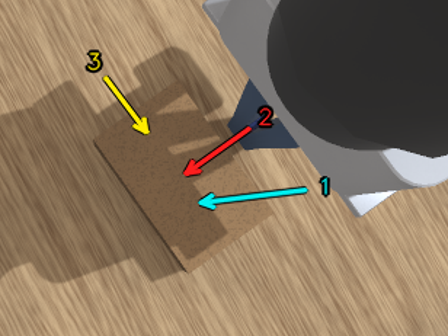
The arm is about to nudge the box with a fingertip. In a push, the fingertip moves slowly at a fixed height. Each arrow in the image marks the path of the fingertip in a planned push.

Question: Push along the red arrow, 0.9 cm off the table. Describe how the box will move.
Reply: It slides along with almost no turn.
